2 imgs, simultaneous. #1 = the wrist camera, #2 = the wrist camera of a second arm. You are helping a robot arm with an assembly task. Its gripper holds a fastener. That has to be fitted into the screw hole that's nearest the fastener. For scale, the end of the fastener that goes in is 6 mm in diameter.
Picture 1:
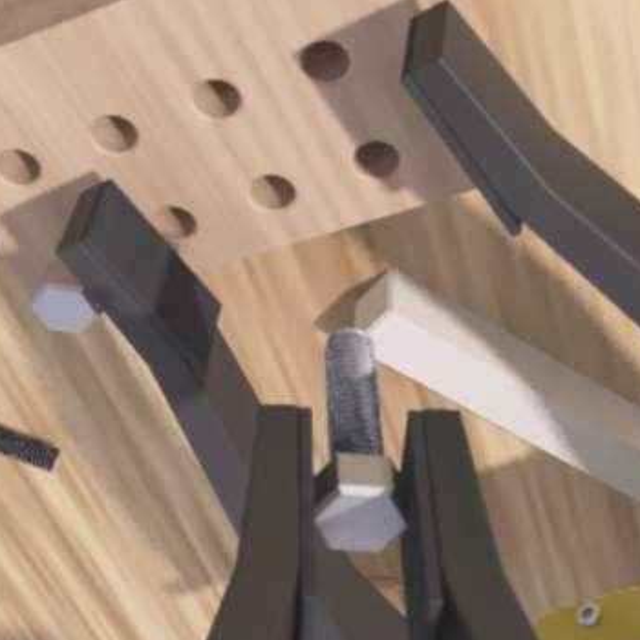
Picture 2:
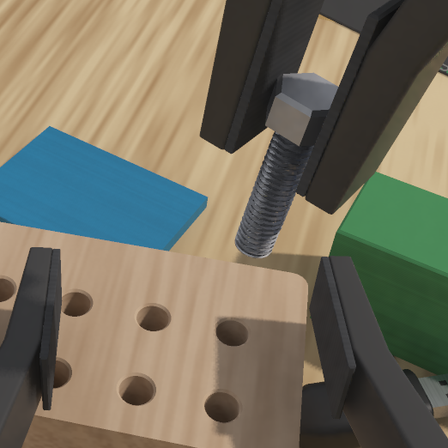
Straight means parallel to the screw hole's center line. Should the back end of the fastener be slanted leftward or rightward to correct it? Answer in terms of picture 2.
It should be slanted leftward.
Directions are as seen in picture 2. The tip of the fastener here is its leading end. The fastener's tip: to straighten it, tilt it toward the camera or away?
Away, by 4°.
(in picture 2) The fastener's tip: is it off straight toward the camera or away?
Toward, by 4°.
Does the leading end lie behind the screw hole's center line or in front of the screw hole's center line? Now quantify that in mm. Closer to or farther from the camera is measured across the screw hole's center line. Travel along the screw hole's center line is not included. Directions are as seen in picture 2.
Behind, 3.4 mm
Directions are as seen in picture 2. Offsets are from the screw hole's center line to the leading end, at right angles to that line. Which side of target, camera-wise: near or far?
Far.
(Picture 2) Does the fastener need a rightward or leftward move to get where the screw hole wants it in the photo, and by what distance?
Rightward, 0.6 mm
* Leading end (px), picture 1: [349, 346]
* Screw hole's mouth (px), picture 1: [376, 161]
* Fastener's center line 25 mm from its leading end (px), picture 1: [359, 501]
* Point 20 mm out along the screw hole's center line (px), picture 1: [370, 262]
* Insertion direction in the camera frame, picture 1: [0.10, -0.72, 0.69]
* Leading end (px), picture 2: [252, 245]
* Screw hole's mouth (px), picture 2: [222, 405]
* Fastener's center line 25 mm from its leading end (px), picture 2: [305, 110]
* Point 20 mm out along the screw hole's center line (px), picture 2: [237, 336]
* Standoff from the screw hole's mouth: 37.8 mm
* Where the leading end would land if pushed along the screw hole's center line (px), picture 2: [222, 389]
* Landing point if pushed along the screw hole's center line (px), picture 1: [363, 143]
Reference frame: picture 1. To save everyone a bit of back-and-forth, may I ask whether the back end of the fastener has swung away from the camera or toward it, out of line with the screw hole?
Toward
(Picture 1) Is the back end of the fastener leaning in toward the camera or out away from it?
toward
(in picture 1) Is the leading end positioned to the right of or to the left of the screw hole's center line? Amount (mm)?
Left, 1.8 mm
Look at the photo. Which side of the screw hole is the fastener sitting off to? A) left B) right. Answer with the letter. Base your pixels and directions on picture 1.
A
